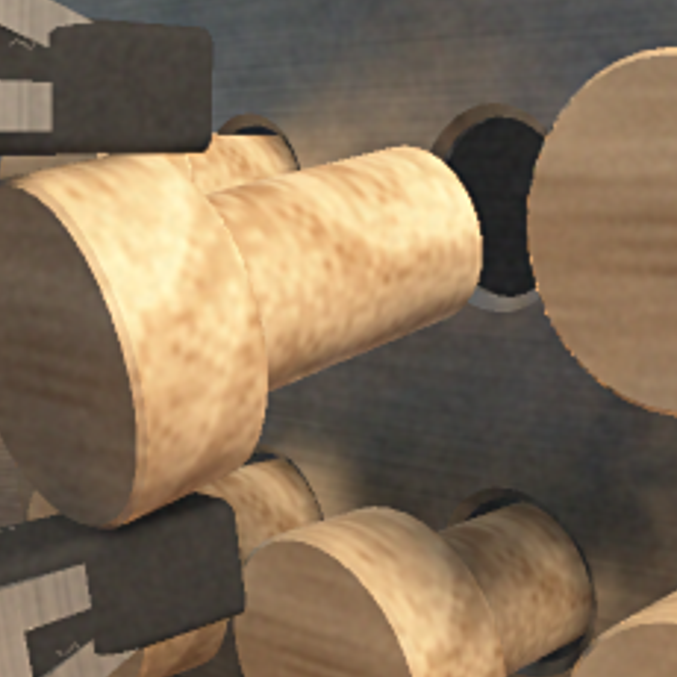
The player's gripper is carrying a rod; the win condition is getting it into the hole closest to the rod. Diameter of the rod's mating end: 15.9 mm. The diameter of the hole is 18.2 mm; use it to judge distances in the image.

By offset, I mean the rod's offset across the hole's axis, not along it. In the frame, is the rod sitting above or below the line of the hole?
Below

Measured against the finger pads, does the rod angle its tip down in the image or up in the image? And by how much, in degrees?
up, 9 degrees

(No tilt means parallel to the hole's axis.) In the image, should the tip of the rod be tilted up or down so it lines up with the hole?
down

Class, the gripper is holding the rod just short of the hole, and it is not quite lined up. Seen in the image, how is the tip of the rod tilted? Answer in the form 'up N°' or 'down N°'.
up 9°

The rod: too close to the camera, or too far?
Too close

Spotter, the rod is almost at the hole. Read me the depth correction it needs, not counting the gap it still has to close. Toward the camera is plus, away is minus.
-4 mm

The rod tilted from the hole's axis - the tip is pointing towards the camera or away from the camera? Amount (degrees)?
towards, 1 degree
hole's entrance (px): (493, 207)
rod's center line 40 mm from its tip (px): (58, 353)
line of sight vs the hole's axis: 40 degrees

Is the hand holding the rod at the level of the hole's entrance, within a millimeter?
no
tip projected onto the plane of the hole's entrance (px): (521, 222)
